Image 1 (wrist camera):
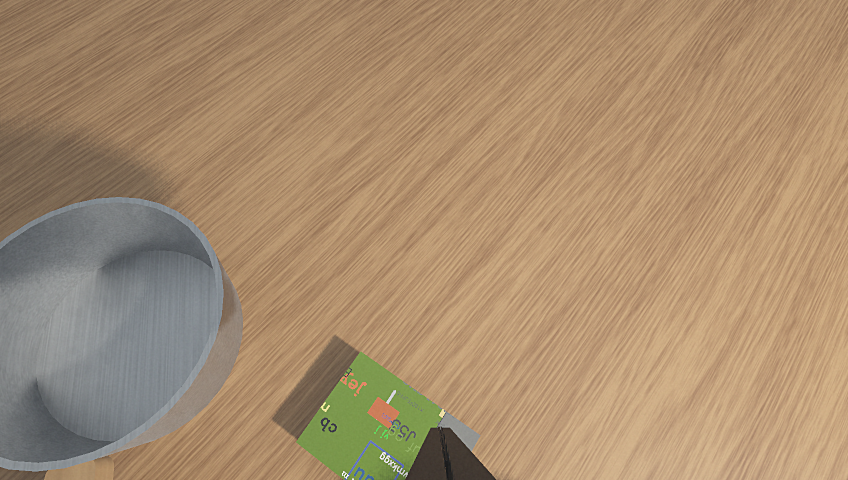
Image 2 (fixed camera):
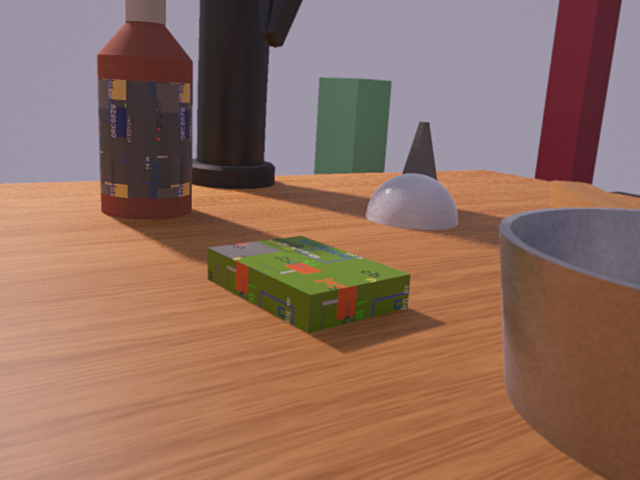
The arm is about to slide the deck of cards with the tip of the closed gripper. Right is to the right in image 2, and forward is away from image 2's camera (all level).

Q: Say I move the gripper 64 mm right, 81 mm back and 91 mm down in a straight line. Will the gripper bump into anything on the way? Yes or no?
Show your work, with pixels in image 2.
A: Path of the gripper's tip: [271, 41] to [420, 297]
Height above the table: 116 mm to 25 mm
Nothing is in the way.
Answer: No
